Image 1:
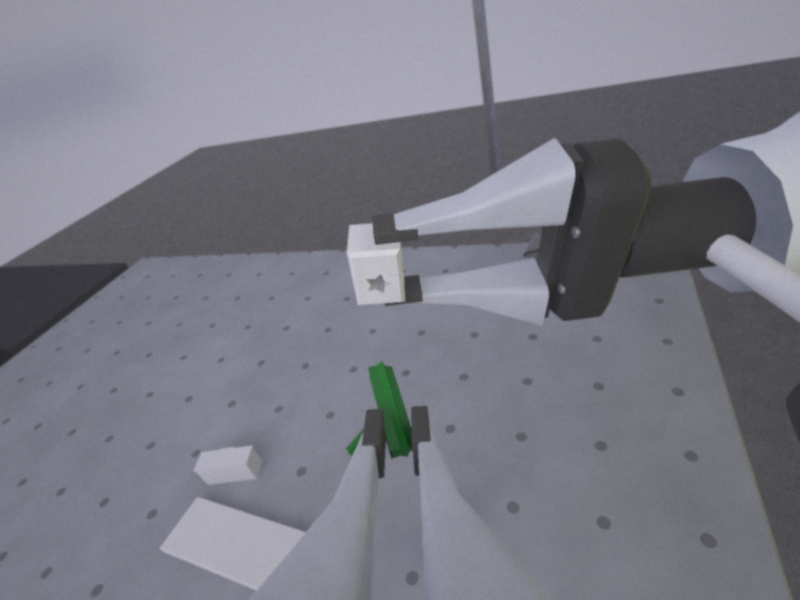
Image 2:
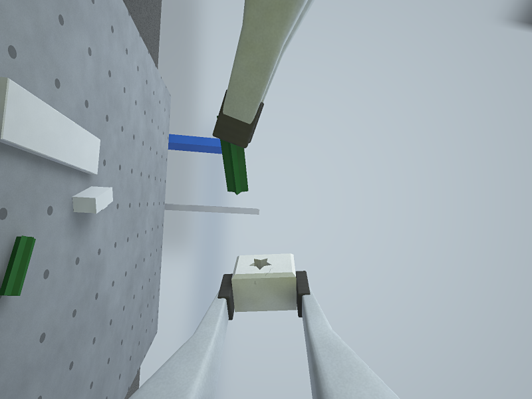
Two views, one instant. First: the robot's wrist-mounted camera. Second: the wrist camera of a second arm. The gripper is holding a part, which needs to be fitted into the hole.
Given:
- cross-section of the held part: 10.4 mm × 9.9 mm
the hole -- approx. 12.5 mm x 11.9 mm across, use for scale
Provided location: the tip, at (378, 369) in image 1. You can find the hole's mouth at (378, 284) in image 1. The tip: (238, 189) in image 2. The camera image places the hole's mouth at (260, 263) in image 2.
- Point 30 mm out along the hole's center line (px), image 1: (377, 334)
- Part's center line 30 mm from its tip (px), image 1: (397, 433)
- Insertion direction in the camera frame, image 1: [-0.04, -0.72, 0.70]
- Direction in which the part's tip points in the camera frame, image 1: [-0.27, -0.68, 0.68]
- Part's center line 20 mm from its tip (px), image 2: (233, 151)
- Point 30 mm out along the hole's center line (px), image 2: (256, 211)
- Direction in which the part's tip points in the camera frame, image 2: [0.04, 0.85, 0.53]
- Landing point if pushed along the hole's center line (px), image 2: (244, 263)
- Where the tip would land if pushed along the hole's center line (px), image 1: (379, 297)

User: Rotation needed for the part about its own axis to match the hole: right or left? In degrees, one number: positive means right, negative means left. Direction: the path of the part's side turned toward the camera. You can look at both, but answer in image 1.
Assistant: -2

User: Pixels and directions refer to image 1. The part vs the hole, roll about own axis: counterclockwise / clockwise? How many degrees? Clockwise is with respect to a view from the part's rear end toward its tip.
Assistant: Clockwise, 2°

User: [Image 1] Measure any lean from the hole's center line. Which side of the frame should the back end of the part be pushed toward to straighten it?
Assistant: Left

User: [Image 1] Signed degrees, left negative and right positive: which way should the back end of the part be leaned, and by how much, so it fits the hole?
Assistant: -13°

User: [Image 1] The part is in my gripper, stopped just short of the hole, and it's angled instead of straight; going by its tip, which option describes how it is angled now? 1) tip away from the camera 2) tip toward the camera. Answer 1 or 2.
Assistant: 1

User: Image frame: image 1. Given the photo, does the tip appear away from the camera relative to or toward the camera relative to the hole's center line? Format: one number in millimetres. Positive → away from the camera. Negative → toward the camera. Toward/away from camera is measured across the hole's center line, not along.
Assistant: 8.4

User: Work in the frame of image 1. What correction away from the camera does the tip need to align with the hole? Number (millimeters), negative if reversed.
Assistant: -8.4
